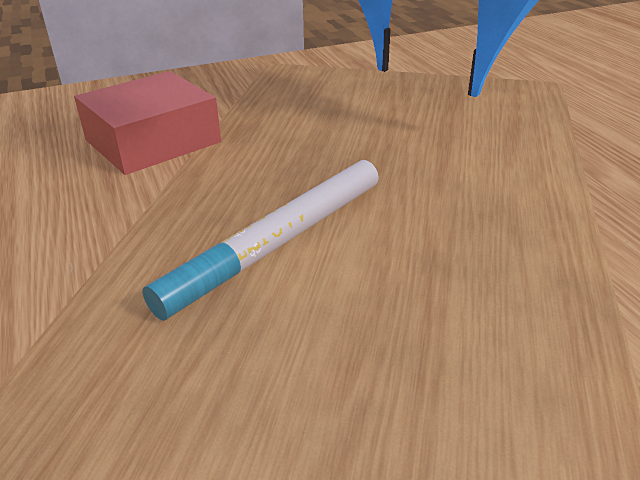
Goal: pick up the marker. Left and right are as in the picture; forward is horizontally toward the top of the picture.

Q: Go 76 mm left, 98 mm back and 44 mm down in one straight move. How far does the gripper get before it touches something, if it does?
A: About 88 mm
